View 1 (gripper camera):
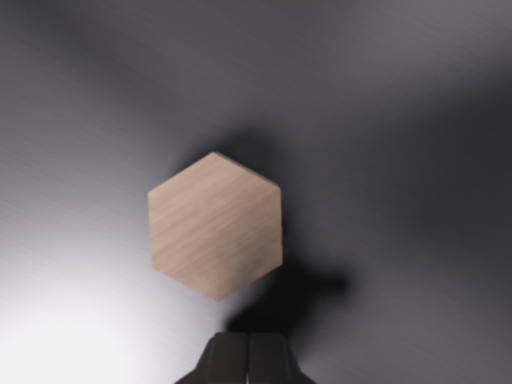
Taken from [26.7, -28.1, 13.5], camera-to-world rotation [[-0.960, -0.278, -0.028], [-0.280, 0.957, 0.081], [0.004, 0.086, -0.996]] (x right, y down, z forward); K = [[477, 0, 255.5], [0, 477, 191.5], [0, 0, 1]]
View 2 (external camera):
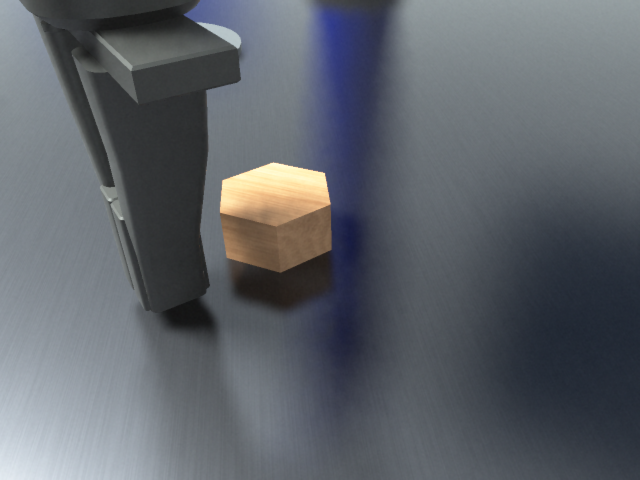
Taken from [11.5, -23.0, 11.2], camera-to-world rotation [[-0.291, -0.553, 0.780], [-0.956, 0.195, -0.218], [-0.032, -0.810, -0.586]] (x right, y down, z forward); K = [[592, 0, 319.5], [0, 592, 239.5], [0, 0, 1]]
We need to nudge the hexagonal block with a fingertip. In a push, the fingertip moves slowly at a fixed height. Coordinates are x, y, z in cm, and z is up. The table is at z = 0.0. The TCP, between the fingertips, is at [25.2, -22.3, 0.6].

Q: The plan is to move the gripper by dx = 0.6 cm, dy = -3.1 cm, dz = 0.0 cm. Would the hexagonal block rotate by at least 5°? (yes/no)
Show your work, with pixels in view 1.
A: The push goes from [248, 364] to [258, 255].
In view 1, it goes mostly up.
The center of mass is at [218, 223].
The push's line passes right of the center of mass.
Pushing up, right of the center of mass, turns it counterclockwise.
Answer: yes
